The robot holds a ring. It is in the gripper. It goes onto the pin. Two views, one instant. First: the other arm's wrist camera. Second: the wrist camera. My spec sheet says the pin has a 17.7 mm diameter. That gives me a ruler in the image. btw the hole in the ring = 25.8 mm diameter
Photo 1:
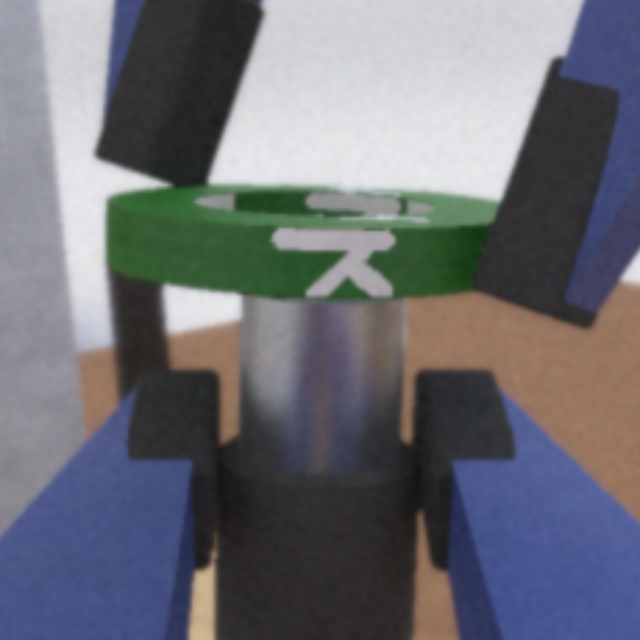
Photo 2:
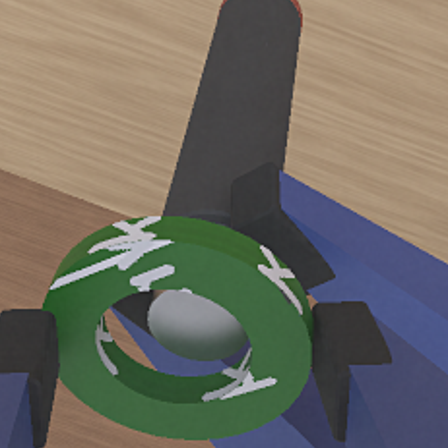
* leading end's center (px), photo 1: (312, 263)
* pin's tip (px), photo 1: (324, 289)
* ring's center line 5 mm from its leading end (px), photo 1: (314, 217)
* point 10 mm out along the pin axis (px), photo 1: (326, 195)
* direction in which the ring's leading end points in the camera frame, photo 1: [-0.03, 0.98, 0.20]
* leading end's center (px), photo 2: (179, 322)
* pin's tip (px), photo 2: (198, 324)
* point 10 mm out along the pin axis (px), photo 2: (190, 365)
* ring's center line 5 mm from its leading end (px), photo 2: (174, 342)
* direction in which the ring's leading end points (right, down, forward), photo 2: [0.17, -0.64, 0.75]
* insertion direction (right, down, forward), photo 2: [0.17, -0.64, 0.75]
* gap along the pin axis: 2.2 mm
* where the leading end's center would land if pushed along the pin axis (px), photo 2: (181, 313)
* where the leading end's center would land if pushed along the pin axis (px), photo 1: (312, 283)
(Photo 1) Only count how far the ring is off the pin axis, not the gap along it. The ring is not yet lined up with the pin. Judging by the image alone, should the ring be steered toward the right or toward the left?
Toward the right
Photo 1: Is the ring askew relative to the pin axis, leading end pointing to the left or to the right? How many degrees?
0°
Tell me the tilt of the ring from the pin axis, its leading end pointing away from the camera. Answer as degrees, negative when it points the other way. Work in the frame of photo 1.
0
